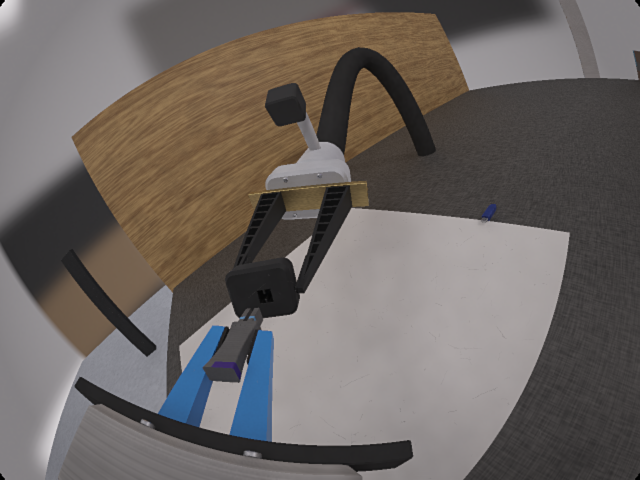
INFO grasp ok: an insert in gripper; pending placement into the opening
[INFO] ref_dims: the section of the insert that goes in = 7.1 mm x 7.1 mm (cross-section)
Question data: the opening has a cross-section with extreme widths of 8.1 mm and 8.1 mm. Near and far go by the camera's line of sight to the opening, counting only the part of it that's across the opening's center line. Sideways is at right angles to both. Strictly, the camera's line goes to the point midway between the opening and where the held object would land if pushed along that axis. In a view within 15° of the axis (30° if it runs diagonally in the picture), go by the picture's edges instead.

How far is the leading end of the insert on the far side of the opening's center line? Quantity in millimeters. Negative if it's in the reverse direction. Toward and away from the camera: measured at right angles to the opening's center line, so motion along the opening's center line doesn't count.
0.0

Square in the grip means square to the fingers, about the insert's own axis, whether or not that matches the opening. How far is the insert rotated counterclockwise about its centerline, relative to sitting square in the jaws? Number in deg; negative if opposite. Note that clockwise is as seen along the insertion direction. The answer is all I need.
11.8

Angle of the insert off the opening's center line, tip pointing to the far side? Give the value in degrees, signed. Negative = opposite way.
-7.5

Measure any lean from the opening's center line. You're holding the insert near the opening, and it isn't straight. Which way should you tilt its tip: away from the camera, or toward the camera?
away

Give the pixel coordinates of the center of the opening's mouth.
[265, 296]

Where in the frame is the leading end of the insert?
[254, 314]

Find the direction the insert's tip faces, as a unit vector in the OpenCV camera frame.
[0.08, -0.27, 0.96]

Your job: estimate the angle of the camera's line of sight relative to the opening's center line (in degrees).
26.0°

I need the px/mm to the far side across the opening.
1.6

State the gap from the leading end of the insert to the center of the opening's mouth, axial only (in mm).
23.0 mm

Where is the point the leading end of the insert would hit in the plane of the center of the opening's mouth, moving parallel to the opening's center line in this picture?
[265, 296]

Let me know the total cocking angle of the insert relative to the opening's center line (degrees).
7.5°
